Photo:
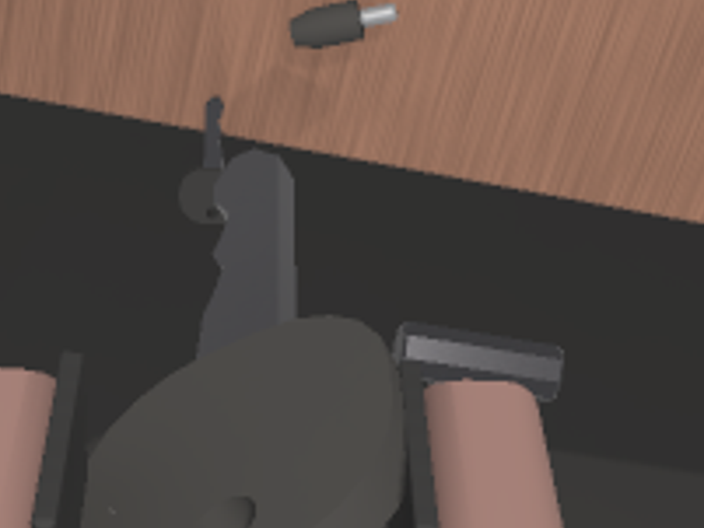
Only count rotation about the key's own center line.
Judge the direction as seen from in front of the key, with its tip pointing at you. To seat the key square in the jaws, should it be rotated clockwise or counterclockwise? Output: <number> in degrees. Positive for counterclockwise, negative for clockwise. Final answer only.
+31

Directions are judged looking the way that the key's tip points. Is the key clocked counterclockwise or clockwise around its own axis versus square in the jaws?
Counterclockwise

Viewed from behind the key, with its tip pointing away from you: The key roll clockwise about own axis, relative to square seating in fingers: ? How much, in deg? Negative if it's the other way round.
-31
